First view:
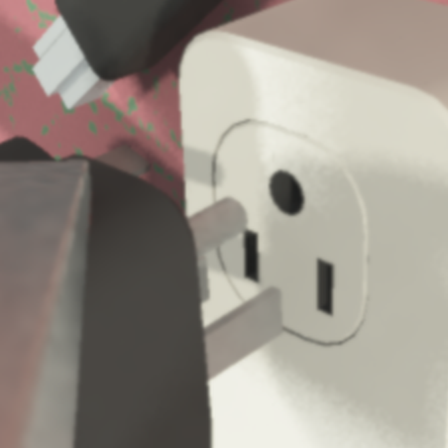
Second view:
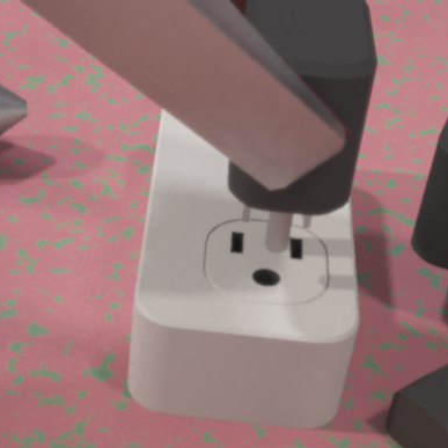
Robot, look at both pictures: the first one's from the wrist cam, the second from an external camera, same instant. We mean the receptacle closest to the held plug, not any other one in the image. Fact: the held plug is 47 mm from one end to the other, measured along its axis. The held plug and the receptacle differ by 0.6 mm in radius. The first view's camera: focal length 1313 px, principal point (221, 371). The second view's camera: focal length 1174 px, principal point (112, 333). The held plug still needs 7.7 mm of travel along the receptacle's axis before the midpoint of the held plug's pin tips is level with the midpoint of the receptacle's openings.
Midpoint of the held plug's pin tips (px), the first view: (239, 255)
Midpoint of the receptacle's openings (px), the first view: (286, 235)
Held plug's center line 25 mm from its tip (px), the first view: (85, 345)
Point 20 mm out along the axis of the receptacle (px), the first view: (171, 296)
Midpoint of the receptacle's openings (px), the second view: (266, 260)
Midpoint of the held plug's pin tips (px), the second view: (275, 231)
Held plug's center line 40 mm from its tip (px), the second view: (305, 53)
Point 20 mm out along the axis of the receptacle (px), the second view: (279, 182)
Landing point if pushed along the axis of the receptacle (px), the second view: (270, 260)
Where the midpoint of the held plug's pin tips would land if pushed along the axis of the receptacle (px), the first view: (281, 233)

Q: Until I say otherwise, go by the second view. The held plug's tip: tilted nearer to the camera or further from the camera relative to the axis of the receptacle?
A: Nearer

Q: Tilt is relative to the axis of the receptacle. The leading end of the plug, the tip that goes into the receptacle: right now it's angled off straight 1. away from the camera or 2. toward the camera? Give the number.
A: 2

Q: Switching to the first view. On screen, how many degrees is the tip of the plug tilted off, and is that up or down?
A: 2°, up

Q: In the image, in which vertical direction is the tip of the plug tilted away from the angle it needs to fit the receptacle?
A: Up
